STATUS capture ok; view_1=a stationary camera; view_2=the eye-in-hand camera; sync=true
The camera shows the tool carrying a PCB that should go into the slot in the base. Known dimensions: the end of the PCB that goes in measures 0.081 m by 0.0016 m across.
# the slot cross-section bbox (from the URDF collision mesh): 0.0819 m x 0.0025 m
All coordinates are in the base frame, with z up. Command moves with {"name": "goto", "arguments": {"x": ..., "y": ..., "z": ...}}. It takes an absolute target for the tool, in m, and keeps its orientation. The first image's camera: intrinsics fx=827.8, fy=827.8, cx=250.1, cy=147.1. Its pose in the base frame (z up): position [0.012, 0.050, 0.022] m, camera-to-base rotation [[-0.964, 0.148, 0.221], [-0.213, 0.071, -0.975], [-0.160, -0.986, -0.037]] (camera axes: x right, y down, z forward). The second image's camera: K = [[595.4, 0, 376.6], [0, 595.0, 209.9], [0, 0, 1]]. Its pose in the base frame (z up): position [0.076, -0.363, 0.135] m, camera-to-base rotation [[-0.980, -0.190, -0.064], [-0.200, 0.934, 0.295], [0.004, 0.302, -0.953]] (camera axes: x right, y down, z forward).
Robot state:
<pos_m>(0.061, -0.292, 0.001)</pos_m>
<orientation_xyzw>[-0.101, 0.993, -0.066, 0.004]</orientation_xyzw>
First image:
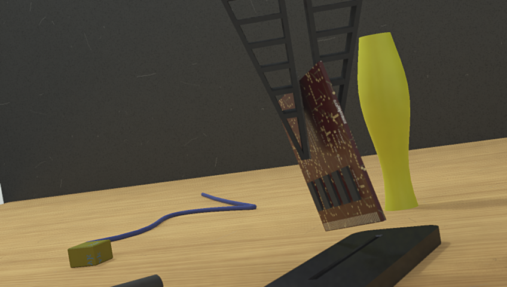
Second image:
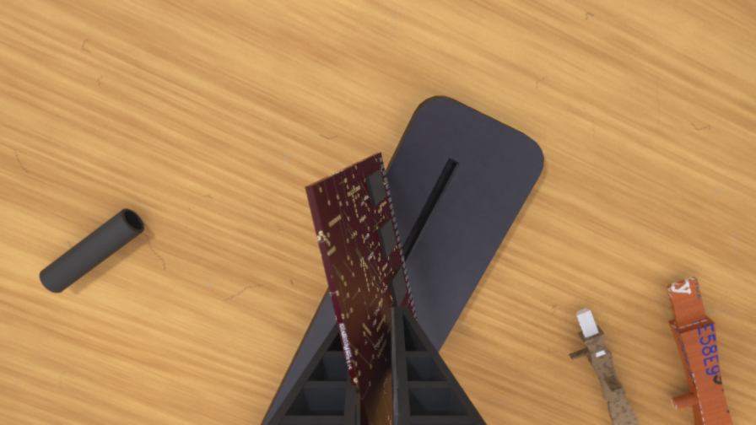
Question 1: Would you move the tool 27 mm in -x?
{"name": "goto", "arguments": {"x": 0.034, "y": -0.292, "z": 0.001}}
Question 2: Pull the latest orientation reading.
[-0.101, 0.993, -0.066, 0.004]
